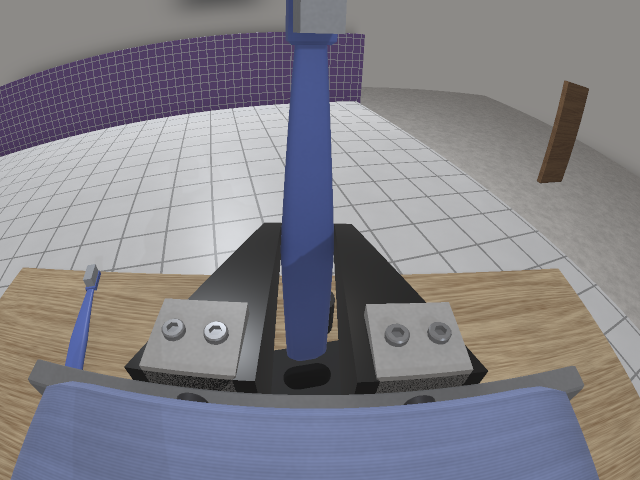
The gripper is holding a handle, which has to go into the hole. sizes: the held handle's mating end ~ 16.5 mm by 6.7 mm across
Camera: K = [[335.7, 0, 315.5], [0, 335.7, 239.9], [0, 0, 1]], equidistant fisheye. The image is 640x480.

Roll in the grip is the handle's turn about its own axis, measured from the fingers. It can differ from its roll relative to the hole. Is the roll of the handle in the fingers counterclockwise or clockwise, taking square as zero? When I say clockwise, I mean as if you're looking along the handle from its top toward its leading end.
counterclockwise

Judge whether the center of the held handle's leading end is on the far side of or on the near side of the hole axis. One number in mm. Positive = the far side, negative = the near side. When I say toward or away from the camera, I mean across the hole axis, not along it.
-3.3

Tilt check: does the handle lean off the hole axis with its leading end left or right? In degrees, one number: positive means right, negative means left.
0

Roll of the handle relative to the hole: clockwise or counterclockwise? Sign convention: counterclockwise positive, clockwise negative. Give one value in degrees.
0
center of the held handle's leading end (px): [306, 356]
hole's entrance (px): [307, 376]
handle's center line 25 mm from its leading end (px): [306, 318]
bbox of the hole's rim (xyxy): [283, 363, 330, 389]
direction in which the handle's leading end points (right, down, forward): [-0.02, 0.80, 0.60]
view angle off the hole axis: 30°
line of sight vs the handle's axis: 34°

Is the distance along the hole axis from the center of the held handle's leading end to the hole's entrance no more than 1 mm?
no
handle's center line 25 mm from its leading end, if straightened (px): [307, 318]
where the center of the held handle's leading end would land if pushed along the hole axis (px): [306, 381]
